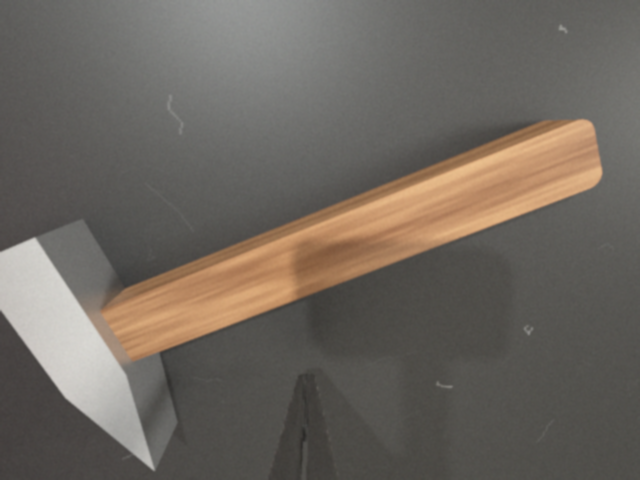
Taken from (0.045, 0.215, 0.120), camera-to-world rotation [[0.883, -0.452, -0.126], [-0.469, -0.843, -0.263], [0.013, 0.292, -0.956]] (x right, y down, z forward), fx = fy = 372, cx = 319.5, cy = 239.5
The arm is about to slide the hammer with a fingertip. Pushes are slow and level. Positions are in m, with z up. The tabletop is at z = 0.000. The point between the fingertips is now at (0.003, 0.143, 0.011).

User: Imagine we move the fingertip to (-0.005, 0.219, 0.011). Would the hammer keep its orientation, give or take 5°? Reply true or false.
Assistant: false

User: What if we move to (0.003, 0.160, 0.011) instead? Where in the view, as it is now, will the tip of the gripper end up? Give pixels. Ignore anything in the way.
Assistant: (283, 343)

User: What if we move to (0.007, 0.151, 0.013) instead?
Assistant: (306, 362)
